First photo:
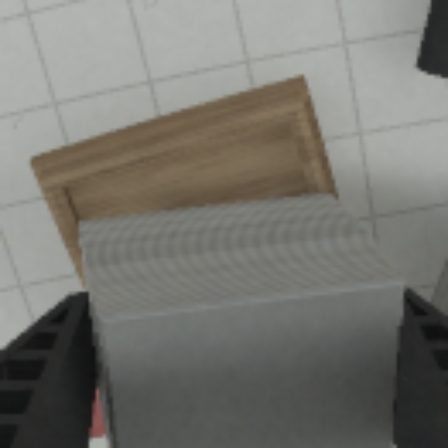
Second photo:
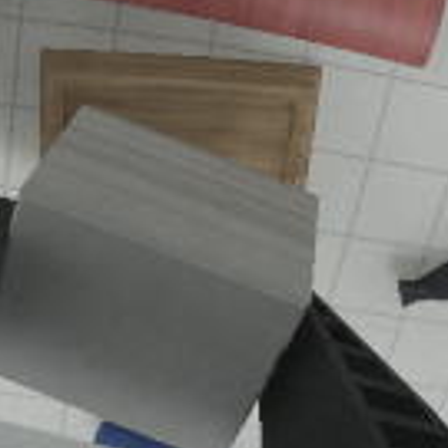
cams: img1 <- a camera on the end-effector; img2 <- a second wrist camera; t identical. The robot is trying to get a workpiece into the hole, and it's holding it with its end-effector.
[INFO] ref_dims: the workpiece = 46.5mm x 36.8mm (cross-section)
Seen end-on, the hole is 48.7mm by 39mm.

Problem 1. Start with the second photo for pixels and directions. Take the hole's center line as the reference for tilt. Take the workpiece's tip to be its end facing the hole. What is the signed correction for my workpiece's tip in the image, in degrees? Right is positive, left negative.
-11°

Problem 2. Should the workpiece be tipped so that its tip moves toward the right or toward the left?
Its tip should move toward the left.

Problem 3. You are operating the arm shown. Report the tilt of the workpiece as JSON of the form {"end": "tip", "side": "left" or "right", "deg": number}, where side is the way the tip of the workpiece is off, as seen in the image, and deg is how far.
{"end": "tip", "side": "right", "deg": 11}

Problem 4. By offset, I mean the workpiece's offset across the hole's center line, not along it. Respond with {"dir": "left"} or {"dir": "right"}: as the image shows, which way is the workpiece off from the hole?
{"dir": "left"}

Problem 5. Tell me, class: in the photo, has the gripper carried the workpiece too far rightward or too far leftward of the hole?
It has carried it too far leftward.

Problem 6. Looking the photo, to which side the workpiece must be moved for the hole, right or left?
Right

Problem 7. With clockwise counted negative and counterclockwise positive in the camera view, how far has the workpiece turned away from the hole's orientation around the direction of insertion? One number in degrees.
-15°

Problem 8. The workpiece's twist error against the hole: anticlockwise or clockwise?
The twist error is clockwise.

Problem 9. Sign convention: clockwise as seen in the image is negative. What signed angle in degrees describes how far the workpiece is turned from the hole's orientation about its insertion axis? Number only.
-15
